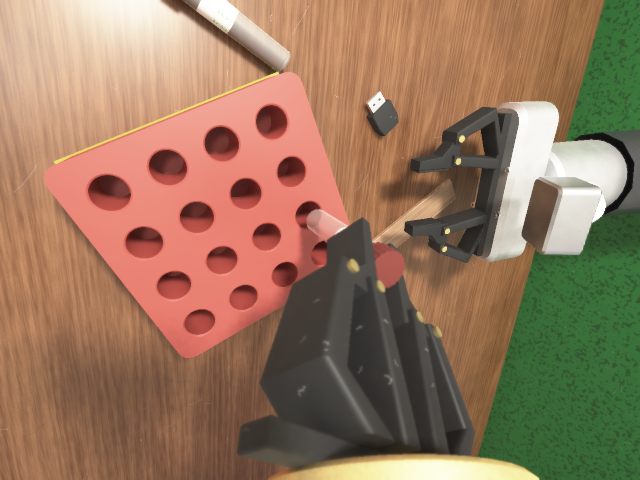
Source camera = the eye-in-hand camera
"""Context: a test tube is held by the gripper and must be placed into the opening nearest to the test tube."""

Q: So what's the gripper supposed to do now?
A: It's lined up and straight, so slide it straight in.
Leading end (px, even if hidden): (316, 220)
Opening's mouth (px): (309, 215)
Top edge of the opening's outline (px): (309, 201)
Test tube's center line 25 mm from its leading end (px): (334, 232)
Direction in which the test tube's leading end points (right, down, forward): [-0.41, -0.33, 0.85]
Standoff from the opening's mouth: 11.1 mm
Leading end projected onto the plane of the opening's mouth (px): (309, 215)
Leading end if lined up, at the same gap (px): (316, 220)
